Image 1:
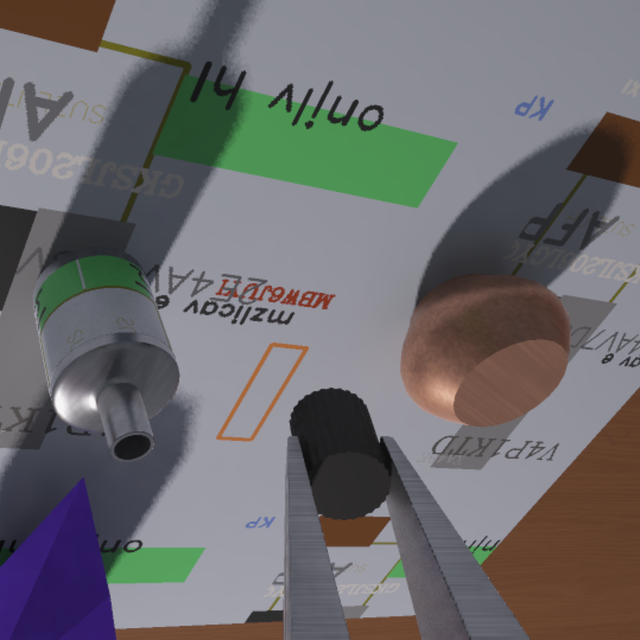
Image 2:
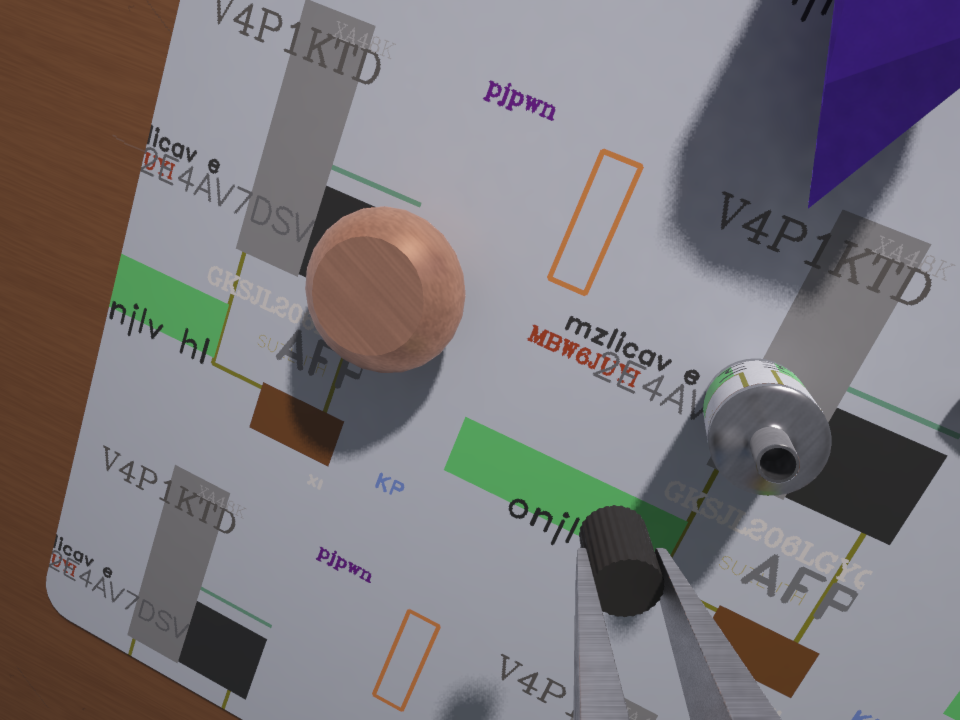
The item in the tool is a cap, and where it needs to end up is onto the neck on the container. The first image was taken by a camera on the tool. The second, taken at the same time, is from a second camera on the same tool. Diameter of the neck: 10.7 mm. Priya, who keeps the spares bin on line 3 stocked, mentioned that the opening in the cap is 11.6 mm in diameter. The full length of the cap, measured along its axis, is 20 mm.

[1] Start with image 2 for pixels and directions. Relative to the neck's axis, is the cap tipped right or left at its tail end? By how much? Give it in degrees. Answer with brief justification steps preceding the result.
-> Leading end at [612, 532]
20 mm back along its center line: [627, 588]
If it were straight, that would be at [605, 570]
The difference has a component of 18.7 px right
At about 4.4 px/mm, that's 18.7 / 4.4 = 4.2 mm
Its tail end leans asin(4.2 / 20) = 12° that way, so its leading end points left
Answer: Right, 12°
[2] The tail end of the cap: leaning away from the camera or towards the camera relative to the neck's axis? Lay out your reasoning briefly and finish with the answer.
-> Leading end at [612, 532]
20 mm back along its center line: [627, 588]
If it were straight, that would be at [605, 570]
The difference has a component of 19.7 px away from the camera
At about 4.03 px/mm, that's 19.7 / 4.03 = 4.9 mm
Its tail end leans asin(4.9 / 20) = 14° that way, so its leading end points towards the camera
Answer: Away
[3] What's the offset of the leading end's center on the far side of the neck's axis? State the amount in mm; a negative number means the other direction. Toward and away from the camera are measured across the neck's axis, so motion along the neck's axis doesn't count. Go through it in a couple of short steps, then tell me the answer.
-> Image 2: leading end at [612, 532], neck at [777, 464]
Image 1: leading end at [329, 420], neck at [132, 447]
Let g be the gap along the axis, d the offset away from image 2's camera, and s the offset to the right in image 2
s ≈ -42.2 mm
In image 2 it looks 4.1 mm out along the axis: 0.36 g + 0.89 d + 0.27 s = 4.1
In image 1 it looks 6.5 mm out along the axis: 0.8 g - 0.6 d = 6.5
Solving: g = 16.3 mm, d = 10.8 mm
Answer: +10.8
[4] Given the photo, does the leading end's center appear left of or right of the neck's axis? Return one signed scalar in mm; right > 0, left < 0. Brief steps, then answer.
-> Leading end at [612, 532], neck at [777, 464]
Gap along the axis ≈ 16.2 mm
Pushed straight on, it lands at [616, 507]
Its miss has a component of 164.0 px left
Scale that way ≈ 3.89 px/mm
Offset = 164.0 / 3.89 = 42.2 mm
Answer: -42.2
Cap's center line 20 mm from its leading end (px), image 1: [346, 486]
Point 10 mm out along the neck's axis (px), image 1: [142, 482]
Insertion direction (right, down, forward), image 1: [-0.25, -0.58, 0.77]
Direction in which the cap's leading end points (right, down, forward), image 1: [0.00, -0.42, 0.91]
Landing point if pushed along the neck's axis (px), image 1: [301, 366]
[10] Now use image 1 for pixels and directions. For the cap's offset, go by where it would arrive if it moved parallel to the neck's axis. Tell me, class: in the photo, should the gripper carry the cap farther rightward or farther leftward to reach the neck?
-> It should carry it farther leftward.
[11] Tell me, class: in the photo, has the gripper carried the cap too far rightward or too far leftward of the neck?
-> It has carried it too far rightward.
